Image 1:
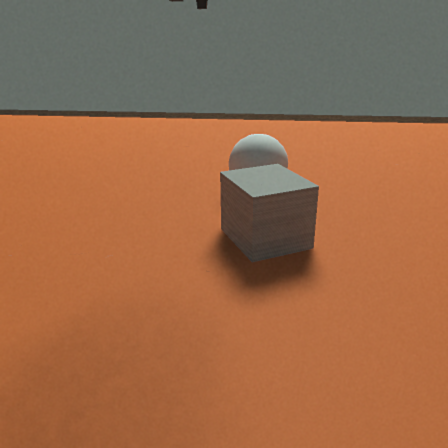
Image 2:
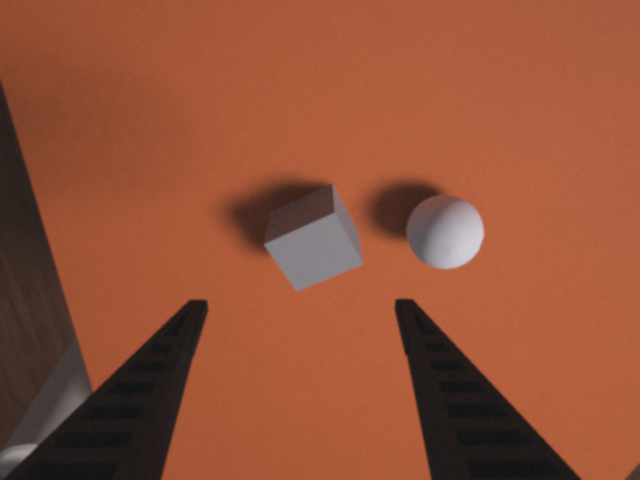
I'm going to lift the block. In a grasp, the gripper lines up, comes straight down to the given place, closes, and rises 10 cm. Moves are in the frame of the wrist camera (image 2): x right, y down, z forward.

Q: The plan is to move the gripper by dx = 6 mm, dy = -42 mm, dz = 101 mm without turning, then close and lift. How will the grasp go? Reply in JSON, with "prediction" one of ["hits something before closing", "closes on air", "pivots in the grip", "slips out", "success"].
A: {"prediction": "slips out"}
